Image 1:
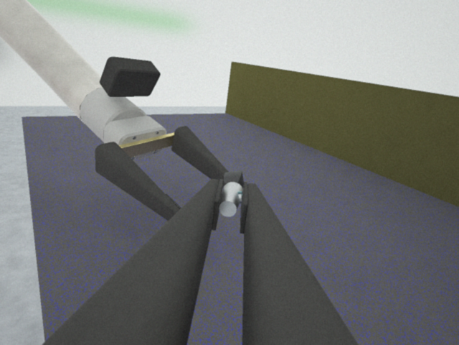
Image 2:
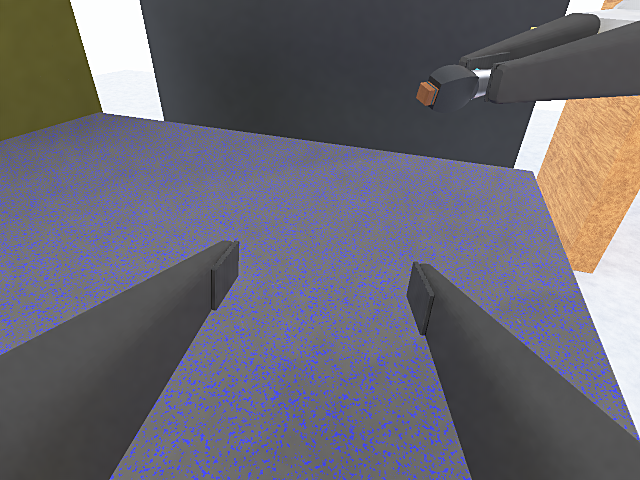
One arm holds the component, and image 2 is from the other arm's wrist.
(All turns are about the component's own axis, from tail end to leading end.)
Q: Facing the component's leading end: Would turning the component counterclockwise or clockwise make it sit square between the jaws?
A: counterclockwise
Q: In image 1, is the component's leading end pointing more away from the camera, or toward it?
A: away
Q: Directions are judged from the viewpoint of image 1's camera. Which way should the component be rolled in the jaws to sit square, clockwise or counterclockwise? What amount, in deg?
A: clockwise, 15°
